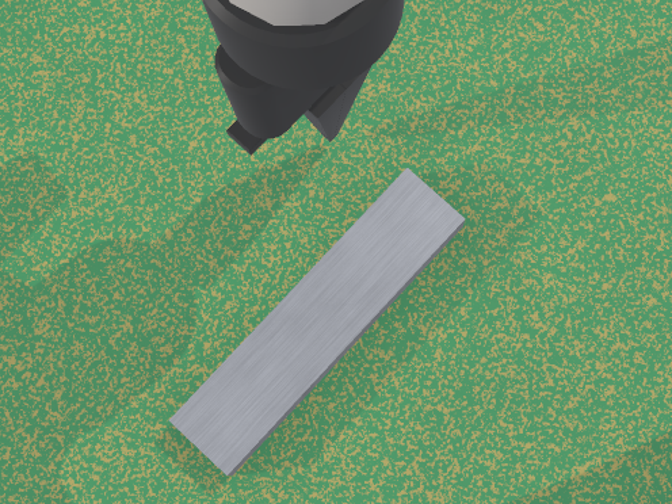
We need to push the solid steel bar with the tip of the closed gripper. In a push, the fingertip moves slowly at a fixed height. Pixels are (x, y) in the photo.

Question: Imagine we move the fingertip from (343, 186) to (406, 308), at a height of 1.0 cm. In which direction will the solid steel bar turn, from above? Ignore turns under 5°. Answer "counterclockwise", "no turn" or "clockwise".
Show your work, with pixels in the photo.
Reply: In the photo, it goes mostly down.
The center of mass is at (320, 320).
The push's line passes right of the center of mass.
Pushing down, right of the center of mass, turns it clockwise.
Answer: clockwise
